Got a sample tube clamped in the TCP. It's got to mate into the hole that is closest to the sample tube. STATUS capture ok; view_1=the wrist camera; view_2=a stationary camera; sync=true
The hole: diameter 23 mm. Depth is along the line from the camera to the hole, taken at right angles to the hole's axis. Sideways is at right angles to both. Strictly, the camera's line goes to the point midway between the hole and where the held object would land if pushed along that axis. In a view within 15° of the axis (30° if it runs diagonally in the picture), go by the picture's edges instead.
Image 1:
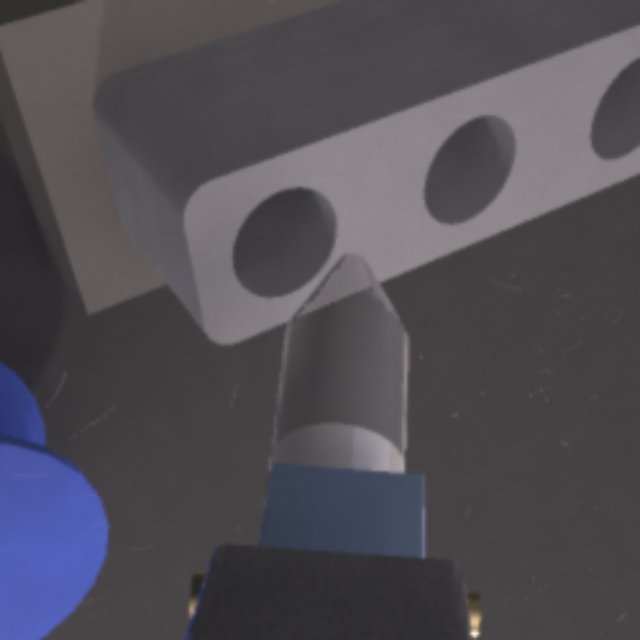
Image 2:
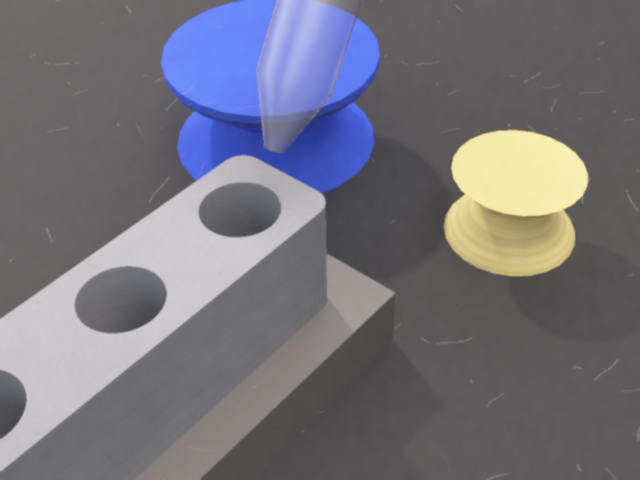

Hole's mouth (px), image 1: (286, 244)
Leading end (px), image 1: (352, 264)
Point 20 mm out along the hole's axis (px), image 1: (339, 304)
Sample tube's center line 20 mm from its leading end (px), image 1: (346, 354)
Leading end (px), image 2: (273, 149)
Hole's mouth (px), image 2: (239, 209)
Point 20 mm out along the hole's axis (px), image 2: (234, 152)
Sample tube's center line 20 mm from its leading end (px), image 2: (297, 72)
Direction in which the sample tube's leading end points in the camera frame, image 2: [-0.30, 0.92, 0.23]
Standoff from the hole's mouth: 26.8 mm
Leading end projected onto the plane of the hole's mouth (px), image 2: (278, 228)
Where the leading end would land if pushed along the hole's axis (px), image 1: (274, 181)

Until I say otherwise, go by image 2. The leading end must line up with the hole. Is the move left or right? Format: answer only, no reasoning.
Left

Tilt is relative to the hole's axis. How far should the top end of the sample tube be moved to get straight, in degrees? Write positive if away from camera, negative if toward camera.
-28°

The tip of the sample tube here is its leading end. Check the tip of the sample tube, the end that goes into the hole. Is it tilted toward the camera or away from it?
Toward the camera

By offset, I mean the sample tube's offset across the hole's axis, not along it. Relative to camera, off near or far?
Near

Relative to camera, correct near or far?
Far

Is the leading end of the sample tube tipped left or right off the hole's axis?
Left
